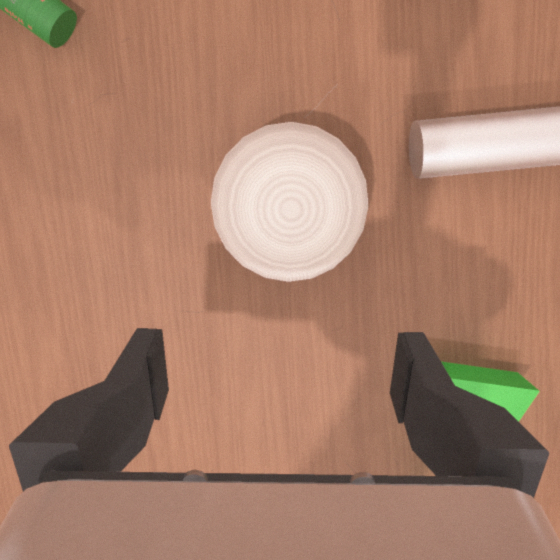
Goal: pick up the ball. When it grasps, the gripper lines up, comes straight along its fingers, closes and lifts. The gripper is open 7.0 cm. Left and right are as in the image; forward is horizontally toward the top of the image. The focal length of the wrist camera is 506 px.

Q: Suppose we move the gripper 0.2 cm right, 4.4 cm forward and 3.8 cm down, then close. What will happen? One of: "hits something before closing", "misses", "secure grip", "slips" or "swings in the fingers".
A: secure grip

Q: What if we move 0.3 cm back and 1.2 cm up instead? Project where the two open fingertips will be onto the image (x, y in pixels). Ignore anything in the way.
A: [157, 385] and [401, 389]

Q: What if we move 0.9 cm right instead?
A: [194, 360] and [421, 363]

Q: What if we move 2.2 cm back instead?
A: [169, 425] and [390, 428]

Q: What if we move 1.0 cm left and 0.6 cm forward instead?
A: [130, 342] and [359, 345]

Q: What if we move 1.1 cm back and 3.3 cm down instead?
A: [186, 354] and [372, 357]

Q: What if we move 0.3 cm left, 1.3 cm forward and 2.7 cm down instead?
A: [172, 298] and [369, 300]
